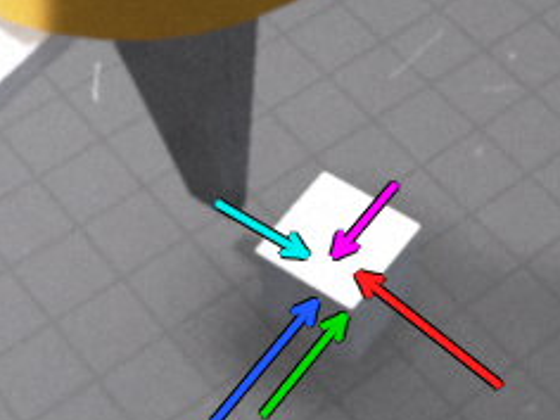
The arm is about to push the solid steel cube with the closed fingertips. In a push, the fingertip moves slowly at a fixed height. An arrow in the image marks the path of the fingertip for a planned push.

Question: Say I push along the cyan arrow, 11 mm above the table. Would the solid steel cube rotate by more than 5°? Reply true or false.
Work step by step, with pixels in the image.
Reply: The push goes from [218, 203] to [304, 254].
In the image, it goes mostly right.
The center of mass is at [339, 269].
The push's line passes through the center of mass.
Pushing right, through the center of mass, slides it with almost no turn.
Answer: false
